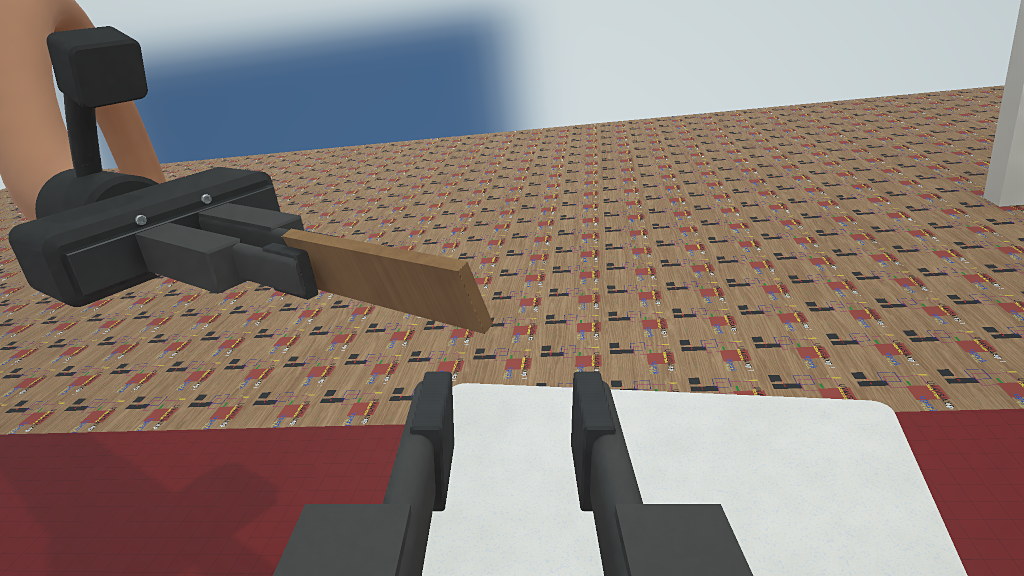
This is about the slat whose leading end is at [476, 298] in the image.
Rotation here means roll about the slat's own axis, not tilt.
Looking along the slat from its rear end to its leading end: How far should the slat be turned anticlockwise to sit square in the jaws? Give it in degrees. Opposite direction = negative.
16.2
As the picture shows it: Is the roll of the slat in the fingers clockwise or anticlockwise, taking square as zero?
Anticlockwise
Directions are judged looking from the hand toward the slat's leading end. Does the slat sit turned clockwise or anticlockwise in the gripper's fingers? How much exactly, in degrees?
Clockwise, 16.2°
